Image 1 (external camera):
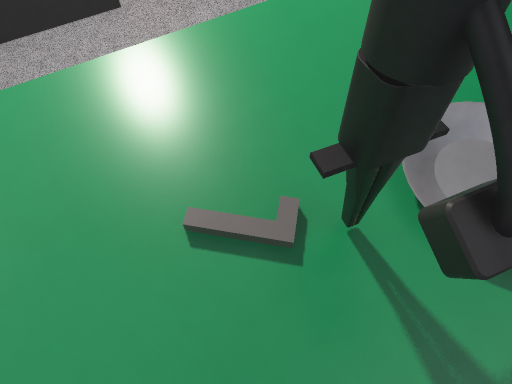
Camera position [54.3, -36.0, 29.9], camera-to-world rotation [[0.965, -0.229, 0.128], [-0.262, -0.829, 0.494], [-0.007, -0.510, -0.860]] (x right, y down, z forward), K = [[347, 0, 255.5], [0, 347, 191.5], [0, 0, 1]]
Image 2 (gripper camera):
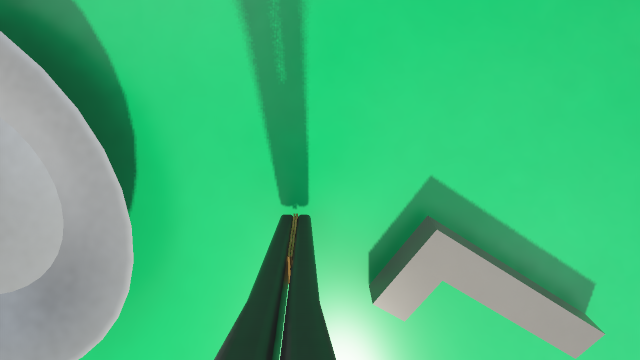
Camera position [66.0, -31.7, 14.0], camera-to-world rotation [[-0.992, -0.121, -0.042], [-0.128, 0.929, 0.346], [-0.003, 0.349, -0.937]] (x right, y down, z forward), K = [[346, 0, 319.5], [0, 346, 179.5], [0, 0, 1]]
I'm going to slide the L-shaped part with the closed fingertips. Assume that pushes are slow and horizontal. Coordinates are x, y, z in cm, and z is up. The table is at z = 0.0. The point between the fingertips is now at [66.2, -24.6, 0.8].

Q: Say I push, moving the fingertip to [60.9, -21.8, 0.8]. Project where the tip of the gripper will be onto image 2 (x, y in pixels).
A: [402, 292]

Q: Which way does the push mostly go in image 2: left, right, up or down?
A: right

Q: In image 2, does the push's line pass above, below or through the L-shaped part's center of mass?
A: Below it

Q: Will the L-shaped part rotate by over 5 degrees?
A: Yes
